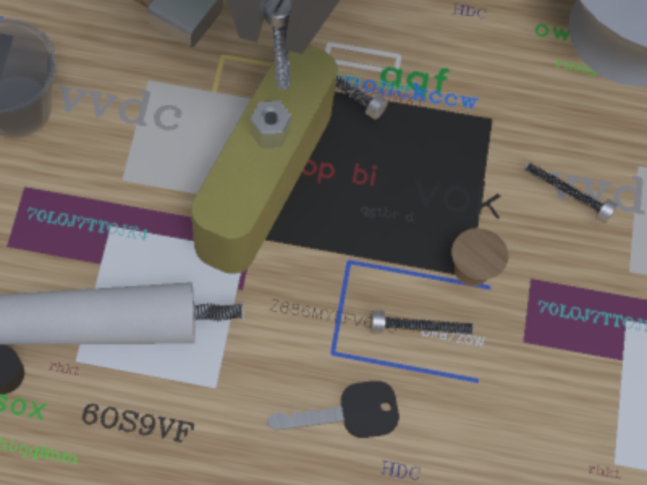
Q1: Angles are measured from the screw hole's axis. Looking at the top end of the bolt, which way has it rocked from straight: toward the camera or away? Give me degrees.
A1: Away from the camera, 7°

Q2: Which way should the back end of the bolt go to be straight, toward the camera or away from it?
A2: Toward the camera, by 7°.

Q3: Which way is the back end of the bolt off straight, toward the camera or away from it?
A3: Away from the camera, by 7°.

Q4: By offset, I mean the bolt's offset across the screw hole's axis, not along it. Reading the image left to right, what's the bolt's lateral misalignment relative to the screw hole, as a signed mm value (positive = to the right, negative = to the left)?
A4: +3.8 mm

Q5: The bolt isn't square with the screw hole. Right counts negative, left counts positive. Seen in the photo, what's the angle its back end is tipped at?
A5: 5°

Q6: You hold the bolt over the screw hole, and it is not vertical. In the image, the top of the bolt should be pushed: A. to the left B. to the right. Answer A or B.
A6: B

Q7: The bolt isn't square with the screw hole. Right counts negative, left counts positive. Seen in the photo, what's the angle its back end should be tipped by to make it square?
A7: -5°
